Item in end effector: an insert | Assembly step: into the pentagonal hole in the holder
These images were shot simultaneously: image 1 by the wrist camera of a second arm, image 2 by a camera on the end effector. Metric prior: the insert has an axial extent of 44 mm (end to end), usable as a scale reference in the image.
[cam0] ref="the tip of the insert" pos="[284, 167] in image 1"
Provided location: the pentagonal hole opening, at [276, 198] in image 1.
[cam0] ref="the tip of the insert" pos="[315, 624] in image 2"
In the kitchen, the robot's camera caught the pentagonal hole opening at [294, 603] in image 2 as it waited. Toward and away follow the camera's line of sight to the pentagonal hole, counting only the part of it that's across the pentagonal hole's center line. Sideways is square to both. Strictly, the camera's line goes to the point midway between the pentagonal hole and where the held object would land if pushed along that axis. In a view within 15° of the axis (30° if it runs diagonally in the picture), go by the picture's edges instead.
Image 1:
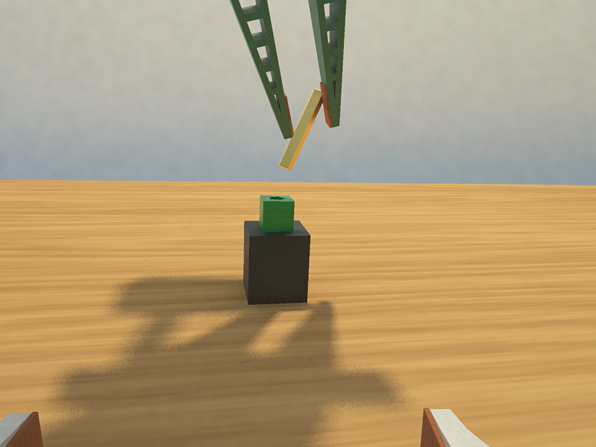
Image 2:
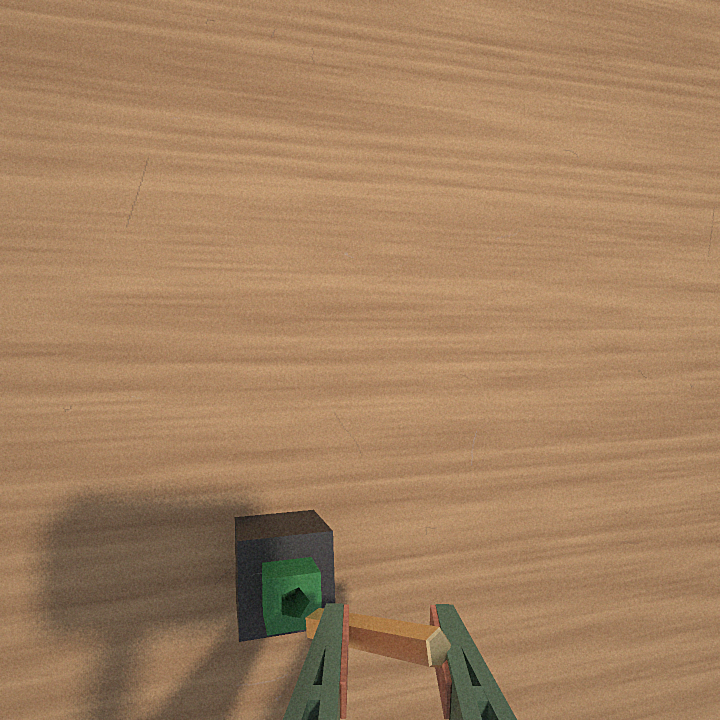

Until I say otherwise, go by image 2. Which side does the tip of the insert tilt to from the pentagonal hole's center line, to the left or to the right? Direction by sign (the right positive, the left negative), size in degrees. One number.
-27

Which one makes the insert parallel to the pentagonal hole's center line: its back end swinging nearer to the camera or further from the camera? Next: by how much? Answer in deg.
1° further
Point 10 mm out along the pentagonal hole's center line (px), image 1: [277, 179]
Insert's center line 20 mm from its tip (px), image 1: [300, 132]
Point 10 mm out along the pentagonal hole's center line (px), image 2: [299, 616]
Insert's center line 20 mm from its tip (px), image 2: [363, 634]
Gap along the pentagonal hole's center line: 16.2 mm
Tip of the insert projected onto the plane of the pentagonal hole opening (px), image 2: [305, 601]
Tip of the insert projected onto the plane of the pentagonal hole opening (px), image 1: [283, 198]

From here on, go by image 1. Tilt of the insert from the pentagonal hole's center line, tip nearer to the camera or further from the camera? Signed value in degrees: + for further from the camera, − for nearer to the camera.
-15
